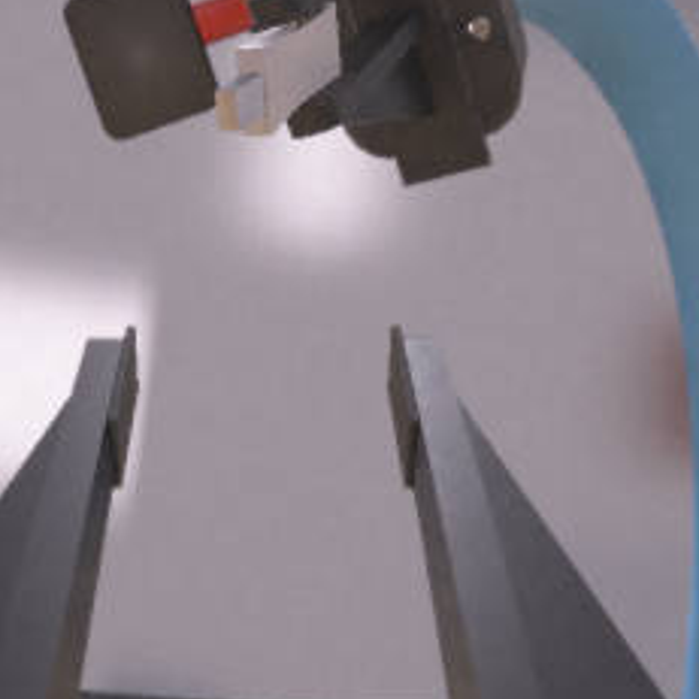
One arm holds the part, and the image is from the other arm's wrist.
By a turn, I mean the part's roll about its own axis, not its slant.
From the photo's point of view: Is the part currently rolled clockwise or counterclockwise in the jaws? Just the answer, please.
Clockwise
